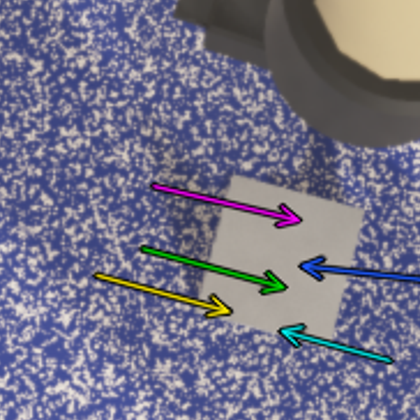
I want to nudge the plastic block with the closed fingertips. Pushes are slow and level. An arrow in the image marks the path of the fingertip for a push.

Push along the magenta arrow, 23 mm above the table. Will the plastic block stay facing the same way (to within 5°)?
No
